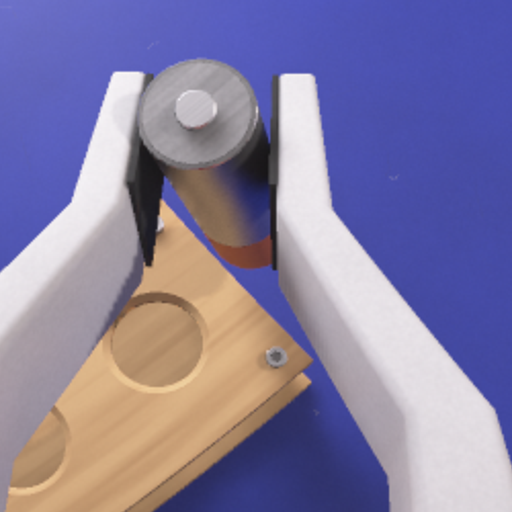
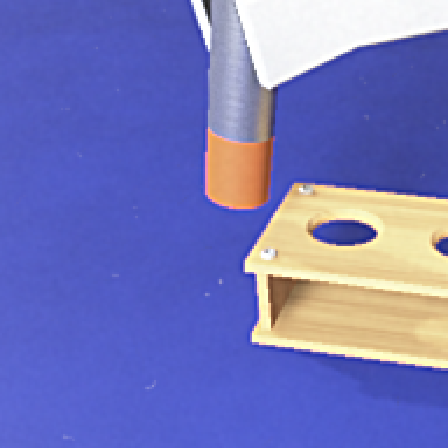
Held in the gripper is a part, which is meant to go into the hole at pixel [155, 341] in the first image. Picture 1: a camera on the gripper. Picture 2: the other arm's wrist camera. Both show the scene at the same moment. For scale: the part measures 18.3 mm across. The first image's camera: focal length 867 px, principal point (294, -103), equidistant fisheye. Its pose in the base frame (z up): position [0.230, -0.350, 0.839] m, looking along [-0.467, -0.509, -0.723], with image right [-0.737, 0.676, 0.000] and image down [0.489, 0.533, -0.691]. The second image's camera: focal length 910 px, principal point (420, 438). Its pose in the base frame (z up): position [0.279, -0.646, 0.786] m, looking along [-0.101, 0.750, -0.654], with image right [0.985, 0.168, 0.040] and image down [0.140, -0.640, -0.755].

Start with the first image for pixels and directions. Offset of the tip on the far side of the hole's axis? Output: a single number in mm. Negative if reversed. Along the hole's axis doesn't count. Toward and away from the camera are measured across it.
16.6

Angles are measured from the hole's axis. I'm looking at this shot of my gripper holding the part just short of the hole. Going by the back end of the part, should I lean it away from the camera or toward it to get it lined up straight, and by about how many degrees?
Away from the camera, 4.5°

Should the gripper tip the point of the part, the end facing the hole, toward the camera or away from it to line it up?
Toward the camera

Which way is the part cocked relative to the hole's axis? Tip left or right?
right

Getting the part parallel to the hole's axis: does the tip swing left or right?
left
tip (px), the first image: (251, 229)
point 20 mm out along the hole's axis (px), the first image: (141, 316)
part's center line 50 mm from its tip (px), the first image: (213, 147)
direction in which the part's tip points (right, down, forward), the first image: [0.08, 0.61, 0.79]
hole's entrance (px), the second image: (345, 226)
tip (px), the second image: (237, 194)
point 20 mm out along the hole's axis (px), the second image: (344, 163)
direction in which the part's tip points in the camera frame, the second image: [-0.18, 0.74, 0.64]
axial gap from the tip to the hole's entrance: 8.4 mm
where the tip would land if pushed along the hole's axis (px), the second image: (240, 220)
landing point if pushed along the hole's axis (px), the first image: (253, 242)

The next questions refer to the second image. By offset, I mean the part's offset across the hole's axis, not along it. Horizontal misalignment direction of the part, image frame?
left

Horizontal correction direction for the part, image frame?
right

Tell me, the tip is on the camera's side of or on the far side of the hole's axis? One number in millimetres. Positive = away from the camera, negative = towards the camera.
5.4

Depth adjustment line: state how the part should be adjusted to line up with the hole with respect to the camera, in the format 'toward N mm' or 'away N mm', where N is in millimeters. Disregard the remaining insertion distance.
toward 5.4 mm
